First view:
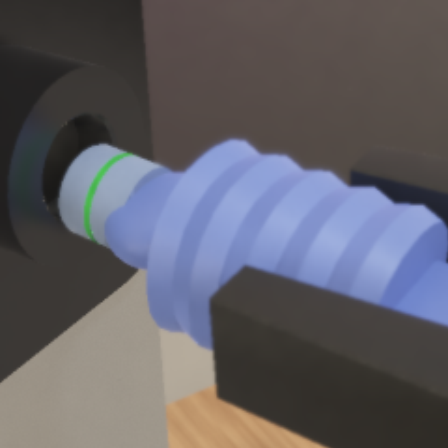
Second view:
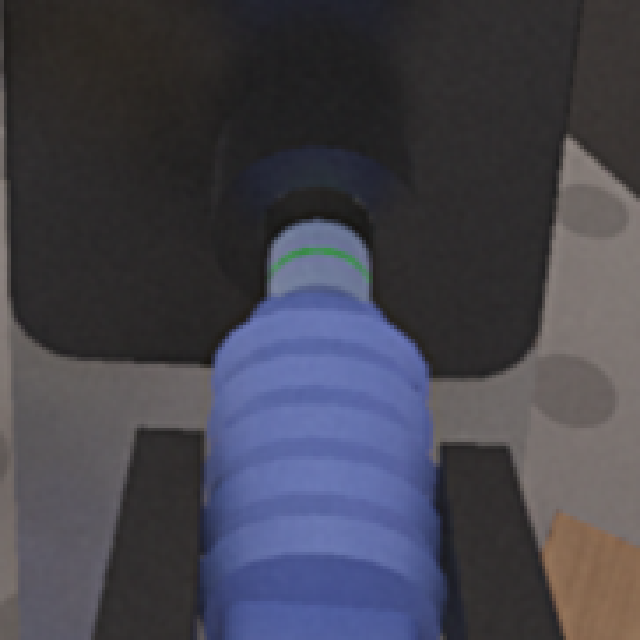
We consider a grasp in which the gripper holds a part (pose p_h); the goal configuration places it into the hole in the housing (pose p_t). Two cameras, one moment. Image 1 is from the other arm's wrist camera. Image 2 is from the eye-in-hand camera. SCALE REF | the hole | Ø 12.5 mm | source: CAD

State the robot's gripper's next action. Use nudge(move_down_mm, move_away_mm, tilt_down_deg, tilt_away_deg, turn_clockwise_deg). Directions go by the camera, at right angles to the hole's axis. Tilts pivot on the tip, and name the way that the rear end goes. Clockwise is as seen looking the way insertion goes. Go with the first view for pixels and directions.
nudge(-1.9, -1.7, -4, -2, 0)
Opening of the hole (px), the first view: (81, 169)
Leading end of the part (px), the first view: (89, 188)
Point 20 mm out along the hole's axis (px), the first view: (226, 215)
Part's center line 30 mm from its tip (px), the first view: (309, 279)
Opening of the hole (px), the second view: (317, 235)
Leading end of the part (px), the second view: (319, 257)
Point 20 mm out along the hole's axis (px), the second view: (321, 381)
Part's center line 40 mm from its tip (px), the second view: (320, 620)
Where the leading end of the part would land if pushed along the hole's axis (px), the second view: (318, 254)
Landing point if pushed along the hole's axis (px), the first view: (85, 187)
